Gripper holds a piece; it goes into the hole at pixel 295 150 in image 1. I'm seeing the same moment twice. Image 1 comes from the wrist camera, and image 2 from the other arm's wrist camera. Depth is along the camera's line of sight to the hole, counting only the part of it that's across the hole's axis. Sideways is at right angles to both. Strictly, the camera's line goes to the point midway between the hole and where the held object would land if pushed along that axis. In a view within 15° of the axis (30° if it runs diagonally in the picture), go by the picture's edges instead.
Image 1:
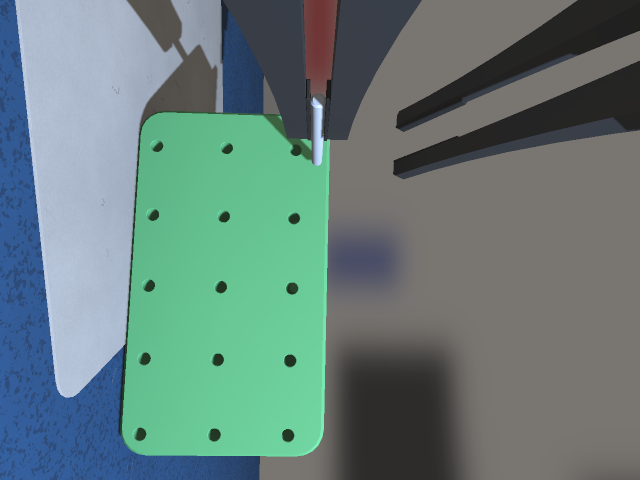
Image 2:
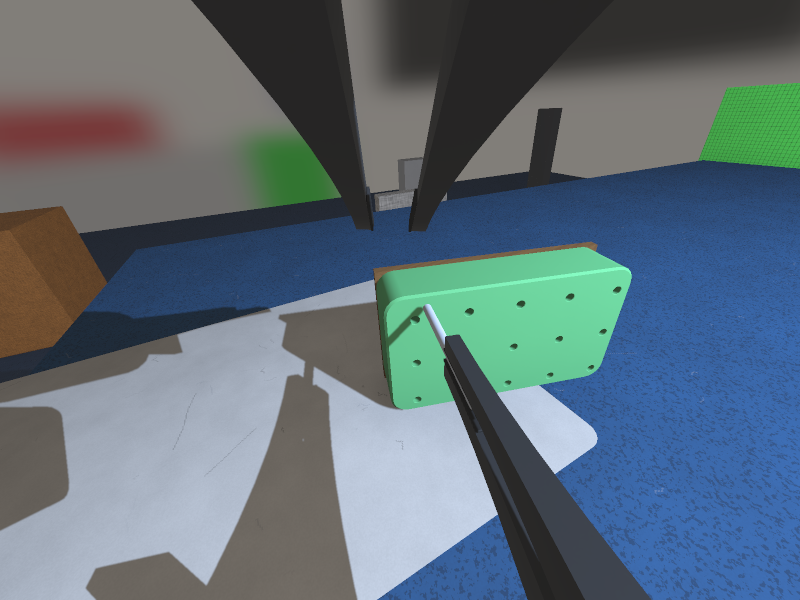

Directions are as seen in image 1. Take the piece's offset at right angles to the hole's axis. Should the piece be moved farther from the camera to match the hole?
Yes

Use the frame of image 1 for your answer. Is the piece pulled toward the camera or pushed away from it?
pulled

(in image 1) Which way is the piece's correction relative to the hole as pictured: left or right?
Left

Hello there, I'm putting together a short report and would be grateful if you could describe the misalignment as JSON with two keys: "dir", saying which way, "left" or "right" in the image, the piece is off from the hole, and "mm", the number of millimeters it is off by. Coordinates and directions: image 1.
{"dir": "right", "mm": 8.8}
